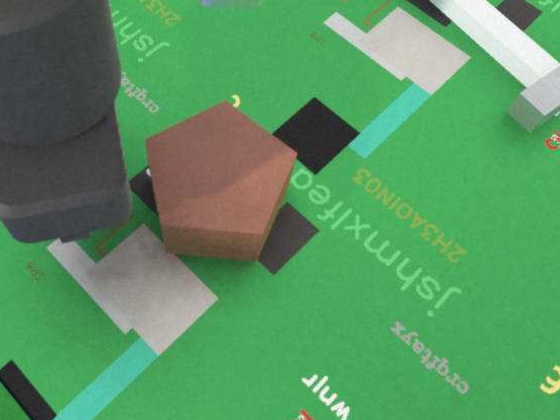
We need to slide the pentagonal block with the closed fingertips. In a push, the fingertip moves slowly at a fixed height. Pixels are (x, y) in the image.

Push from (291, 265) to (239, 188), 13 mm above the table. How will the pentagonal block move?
It slides, and turns counterclockwise by about 30° (seen from above).
